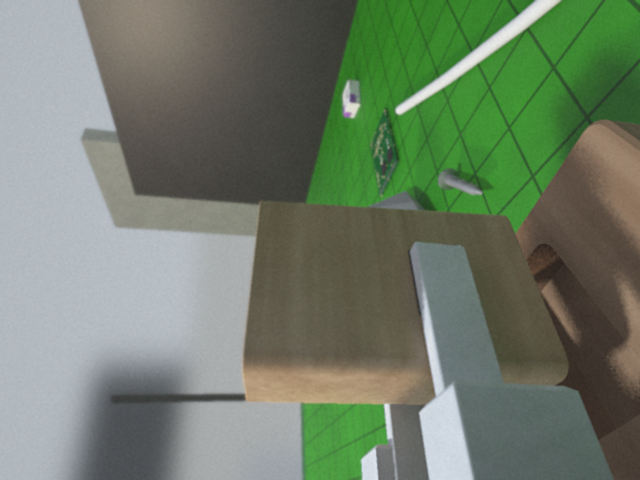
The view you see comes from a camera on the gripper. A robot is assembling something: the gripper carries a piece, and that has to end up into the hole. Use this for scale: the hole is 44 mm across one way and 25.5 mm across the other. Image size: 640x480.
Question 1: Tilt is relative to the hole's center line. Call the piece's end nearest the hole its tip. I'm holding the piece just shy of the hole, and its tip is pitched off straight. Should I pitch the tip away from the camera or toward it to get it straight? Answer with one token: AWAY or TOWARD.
AWAY
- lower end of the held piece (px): [509, 305]
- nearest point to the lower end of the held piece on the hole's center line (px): [518, 333]
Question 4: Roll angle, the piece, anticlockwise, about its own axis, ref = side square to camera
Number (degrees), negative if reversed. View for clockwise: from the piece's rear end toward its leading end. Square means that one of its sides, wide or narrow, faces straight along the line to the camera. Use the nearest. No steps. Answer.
+30
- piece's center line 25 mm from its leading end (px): [411, 301]
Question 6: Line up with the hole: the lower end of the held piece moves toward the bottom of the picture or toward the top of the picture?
down
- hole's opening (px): [561, 334]
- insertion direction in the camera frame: [0.98, 0.06, 0.19]
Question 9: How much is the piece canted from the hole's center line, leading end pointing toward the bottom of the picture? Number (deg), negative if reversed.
0
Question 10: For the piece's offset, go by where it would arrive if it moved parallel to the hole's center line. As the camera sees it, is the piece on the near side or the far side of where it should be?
the far side
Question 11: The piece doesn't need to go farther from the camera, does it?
No, it doesn't.
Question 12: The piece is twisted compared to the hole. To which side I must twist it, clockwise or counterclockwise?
Counterclockwise
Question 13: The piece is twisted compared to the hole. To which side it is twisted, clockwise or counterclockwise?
Clockwise
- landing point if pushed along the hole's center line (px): [551, 306]
